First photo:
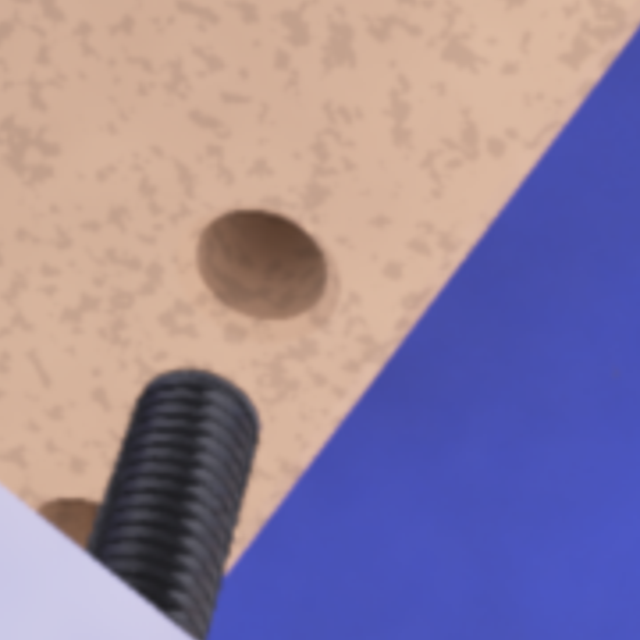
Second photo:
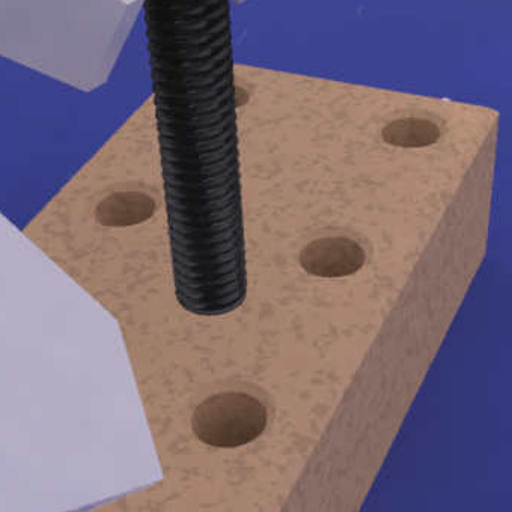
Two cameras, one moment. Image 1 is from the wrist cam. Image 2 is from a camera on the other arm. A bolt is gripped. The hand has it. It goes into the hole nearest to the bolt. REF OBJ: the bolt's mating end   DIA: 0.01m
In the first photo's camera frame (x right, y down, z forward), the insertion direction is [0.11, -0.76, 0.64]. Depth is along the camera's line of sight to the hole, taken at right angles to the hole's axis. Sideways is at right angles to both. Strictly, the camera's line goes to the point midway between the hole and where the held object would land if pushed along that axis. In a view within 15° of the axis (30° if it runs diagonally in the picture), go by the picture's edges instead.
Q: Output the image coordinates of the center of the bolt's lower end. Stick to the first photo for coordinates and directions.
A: [199, 416]
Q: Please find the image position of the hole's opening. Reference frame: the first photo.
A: [258, 276]
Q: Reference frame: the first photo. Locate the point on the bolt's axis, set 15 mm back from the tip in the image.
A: [159, 548]
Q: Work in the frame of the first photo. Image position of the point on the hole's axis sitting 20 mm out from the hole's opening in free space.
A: [209, 431]
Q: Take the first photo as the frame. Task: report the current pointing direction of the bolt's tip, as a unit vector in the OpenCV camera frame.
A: [0.08, -0.74, 0.67]
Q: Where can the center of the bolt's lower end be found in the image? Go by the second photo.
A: [211, 294]
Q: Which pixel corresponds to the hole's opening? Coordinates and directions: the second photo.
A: [228, 412]
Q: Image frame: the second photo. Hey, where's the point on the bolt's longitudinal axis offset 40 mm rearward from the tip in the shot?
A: [187, 14]
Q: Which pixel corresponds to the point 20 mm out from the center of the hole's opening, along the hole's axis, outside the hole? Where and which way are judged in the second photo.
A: [216, 310]
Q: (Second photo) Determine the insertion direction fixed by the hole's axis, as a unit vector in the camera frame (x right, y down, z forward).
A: [0.06, 0.71, 0.70]
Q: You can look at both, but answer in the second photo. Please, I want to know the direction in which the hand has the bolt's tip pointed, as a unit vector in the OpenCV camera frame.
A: [0.04, 0.73, 0.68]
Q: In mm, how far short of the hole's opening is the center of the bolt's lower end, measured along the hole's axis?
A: 21.0 mm
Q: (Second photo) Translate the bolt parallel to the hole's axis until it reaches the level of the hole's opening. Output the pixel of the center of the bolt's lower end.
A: [224, 401]
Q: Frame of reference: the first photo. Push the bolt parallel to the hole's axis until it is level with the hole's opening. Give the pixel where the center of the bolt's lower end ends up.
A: [252, 253]
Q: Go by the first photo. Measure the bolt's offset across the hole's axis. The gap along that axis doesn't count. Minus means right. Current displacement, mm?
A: 1.0 mm
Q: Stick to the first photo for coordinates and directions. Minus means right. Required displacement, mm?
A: -1.0 mm
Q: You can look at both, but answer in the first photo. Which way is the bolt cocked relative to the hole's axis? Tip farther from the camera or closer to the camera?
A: farther
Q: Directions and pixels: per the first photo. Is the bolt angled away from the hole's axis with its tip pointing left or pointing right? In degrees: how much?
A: left, 1°
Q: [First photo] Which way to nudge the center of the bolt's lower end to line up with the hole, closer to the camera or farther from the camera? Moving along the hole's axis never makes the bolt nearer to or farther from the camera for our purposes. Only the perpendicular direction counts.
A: farther
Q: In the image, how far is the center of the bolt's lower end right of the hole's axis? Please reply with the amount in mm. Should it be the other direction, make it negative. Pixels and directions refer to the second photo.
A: -0.3
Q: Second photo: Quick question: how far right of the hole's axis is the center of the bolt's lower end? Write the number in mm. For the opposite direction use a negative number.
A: -0.3
